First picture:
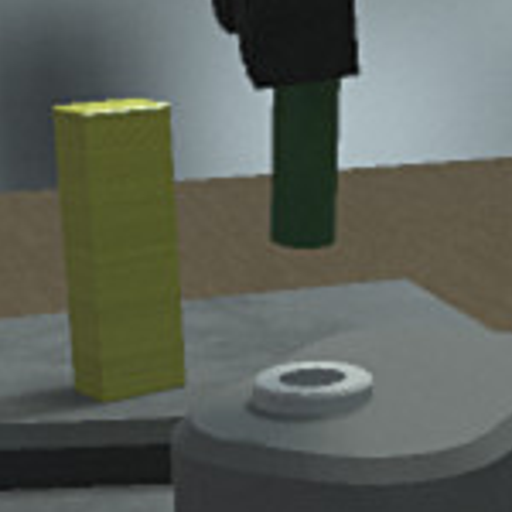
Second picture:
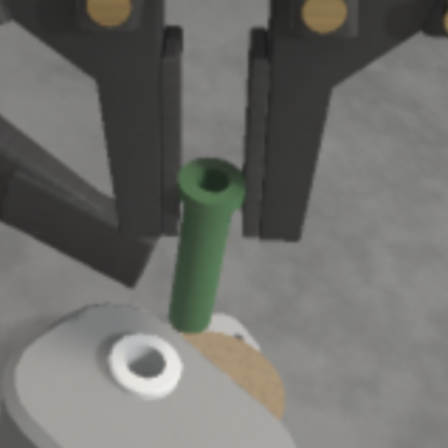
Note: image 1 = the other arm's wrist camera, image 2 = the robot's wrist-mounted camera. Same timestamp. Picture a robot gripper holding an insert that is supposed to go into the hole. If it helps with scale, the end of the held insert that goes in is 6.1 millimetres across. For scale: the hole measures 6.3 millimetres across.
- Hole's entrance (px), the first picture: [312, 377]
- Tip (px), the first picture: [302, 239]
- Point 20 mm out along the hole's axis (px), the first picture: [304, 164]
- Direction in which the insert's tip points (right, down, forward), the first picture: [-0.07, 0.93, 0.35]
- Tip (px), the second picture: [189, 317]
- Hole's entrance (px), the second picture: [145, 361]
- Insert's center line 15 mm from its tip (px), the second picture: [201, 246]
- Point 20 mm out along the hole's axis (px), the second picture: [172, 274]
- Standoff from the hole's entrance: 12.3 mm
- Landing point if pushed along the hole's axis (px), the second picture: [172, 367]
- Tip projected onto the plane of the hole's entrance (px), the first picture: [307, 365]

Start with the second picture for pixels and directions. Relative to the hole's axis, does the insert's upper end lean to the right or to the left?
Left

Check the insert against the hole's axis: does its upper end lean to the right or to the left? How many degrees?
6° left

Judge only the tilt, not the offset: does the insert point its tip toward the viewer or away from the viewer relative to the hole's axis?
Away
